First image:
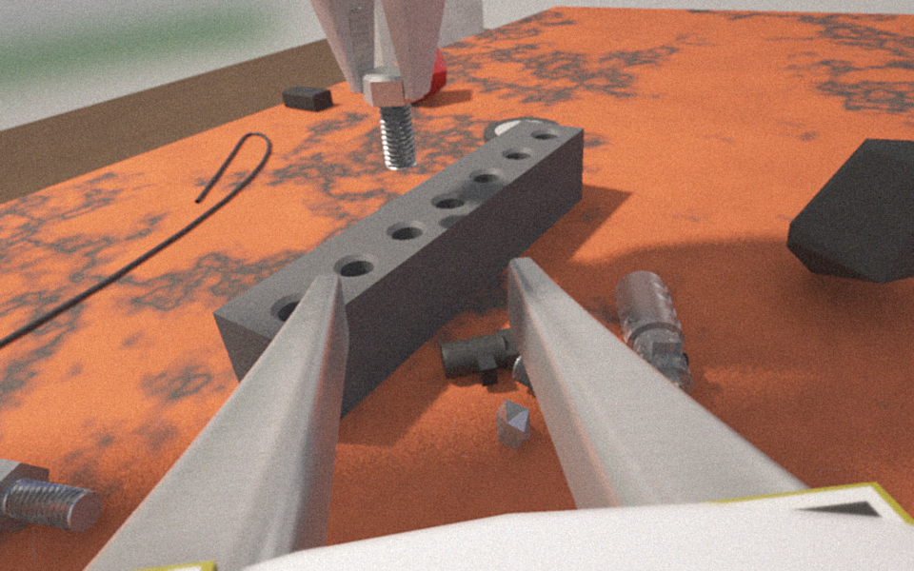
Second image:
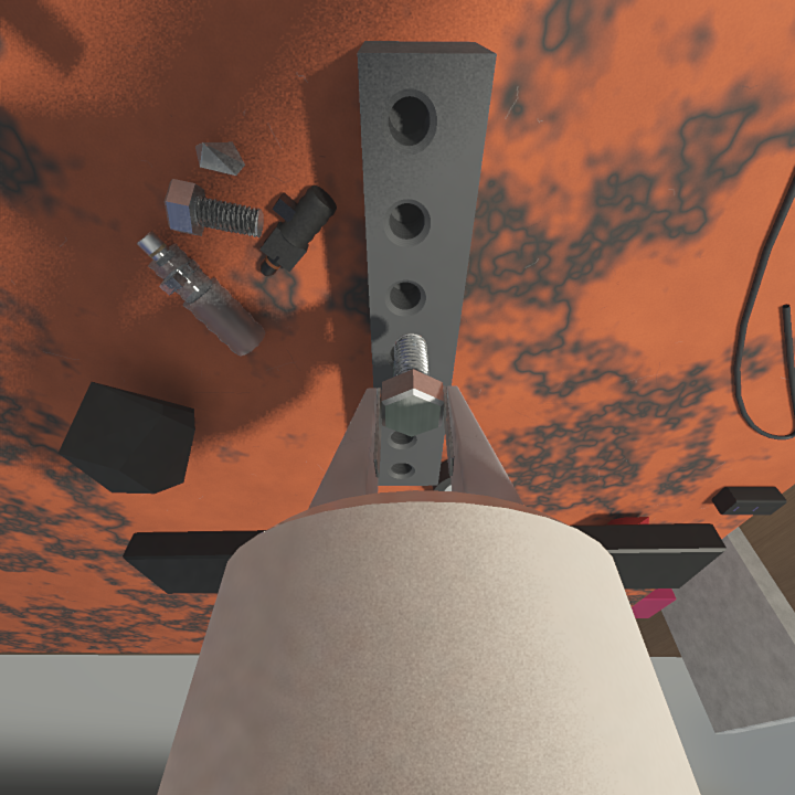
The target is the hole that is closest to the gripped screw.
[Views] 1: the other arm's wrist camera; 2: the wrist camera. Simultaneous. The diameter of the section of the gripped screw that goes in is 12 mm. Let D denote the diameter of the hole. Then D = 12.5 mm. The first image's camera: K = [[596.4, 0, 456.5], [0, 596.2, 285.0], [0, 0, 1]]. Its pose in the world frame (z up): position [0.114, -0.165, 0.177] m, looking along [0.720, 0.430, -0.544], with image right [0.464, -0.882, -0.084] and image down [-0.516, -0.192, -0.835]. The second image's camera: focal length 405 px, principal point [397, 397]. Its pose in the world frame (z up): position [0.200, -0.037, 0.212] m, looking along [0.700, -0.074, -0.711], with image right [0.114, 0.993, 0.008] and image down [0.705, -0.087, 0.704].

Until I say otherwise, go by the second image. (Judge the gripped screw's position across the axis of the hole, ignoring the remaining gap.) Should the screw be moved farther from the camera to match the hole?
No
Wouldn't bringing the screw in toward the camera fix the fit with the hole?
Yes
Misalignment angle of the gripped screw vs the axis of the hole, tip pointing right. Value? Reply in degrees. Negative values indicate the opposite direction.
1
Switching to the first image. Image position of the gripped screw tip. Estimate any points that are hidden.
[401, 165]
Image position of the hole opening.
[406, 229]
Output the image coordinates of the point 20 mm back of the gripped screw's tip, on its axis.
[395, 112]
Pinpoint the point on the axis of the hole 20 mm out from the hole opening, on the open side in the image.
[399, 183]
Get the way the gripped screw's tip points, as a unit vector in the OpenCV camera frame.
[0.07, 0.84, 0.54]
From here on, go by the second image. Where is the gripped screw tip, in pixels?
[410, 345]
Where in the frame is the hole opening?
[405, 298]
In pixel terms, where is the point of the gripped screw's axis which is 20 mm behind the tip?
[411, 383]
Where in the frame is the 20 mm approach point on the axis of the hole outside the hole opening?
[406, 328]
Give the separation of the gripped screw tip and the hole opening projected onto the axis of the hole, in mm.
25.5 mm
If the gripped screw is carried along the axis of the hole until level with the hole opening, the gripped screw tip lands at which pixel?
[408, 307]
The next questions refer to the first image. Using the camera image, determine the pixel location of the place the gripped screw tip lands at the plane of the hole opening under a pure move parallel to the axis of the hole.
[410, 225]
